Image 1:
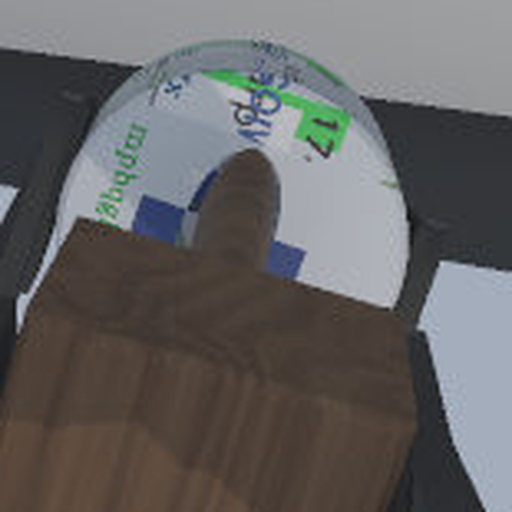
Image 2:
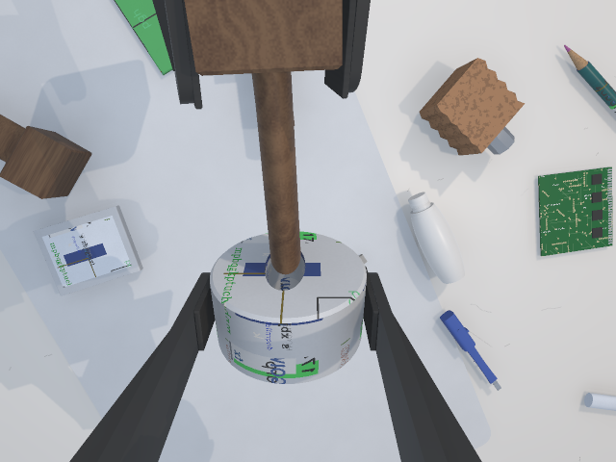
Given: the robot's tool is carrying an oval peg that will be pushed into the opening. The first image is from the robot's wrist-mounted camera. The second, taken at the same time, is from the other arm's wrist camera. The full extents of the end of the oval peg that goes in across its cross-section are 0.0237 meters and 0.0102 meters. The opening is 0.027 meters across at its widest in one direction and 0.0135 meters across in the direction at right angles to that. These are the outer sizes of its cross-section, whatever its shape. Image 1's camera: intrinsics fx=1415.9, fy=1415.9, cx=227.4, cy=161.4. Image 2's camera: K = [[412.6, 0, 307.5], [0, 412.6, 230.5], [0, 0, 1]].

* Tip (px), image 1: [232, 225]
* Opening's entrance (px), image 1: [226, 236]
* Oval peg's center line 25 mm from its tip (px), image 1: [219, 286]
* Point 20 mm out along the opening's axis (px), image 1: [221, 283]
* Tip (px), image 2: [285, 253]
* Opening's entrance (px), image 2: [285, 265]
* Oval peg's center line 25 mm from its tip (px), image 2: [280, 185]
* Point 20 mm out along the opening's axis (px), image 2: [283, 212]
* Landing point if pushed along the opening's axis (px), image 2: [285, 261]
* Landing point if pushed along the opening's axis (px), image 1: [233, 219]
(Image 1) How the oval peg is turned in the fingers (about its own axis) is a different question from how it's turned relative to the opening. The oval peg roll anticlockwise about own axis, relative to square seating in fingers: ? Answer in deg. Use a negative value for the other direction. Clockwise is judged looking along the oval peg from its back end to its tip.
-15
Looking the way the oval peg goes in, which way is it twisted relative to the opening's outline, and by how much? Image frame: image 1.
Counterclockwise, 3°
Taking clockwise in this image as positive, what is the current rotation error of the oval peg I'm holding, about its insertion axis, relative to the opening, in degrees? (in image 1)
-3°
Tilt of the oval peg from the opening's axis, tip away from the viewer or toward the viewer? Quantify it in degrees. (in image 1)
0 degrees
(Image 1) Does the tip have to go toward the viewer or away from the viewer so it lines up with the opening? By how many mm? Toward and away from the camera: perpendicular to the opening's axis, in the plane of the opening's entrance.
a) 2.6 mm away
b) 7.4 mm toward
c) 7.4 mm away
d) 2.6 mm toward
a
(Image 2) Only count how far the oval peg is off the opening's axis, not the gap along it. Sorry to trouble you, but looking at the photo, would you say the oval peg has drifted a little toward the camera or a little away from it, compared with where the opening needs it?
away
